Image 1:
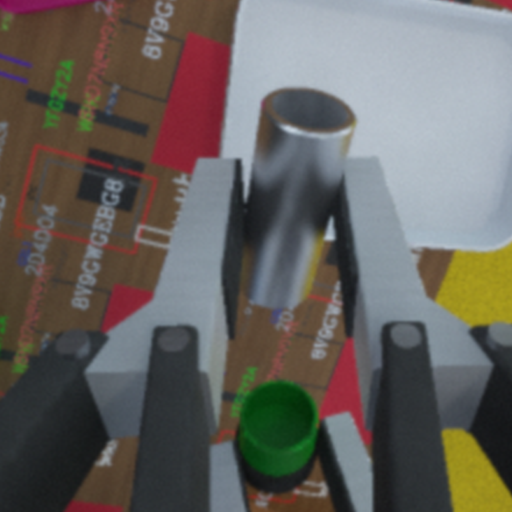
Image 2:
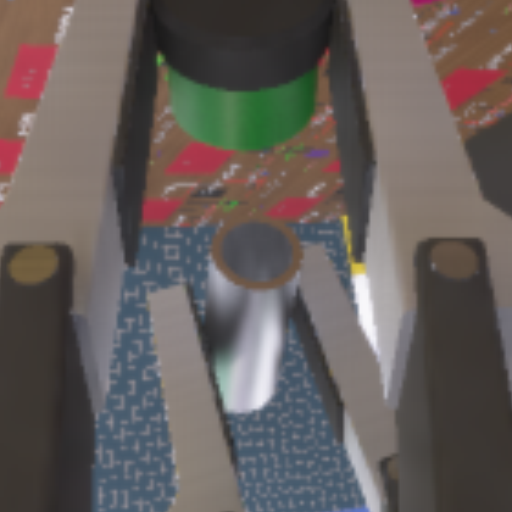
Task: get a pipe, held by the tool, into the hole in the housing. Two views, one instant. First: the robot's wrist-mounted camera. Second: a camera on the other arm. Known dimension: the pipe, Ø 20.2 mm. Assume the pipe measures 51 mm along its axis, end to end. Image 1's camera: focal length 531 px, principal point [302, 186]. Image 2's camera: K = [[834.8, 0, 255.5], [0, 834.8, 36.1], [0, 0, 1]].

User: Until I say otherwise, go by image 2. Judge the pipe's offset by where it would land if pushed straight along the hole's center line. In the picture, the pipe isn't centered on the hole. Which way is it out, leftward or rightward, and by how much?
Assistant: Rightward, 2.6 mm

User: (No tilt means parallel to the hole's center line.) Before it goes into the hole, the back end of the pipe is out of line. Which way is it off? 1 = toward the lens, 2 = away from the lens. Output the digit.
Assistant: 1

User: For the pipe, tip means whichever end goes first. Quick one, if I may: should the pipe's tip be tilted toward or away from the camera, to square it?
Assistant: Toward

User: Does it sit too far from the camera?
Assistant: Yes.

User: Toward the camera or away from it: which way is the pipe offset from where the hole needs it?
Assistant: Away

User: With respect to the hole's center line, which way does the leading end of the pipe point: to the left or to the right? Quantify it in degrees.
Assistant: 5° right

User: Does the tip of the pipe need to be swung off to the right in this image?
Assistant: No.
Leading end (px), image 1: [273, 278]
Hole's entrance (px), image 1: [279, 414]
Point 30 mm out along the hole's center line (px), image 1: [285, 355]
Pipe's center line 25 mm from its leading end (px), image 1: [289, 204]
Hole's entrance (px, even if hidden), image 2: [243, 98]
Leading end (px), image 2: [257, 250]
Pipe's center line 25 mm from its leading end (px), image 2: [247, 316]
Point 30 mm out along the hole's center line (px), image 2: [244, 210]
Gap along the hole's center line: 53.7 mm
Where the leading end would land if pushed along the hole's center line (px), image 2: [258, 67]
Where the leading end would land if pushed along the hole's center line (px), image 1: [265, 394]
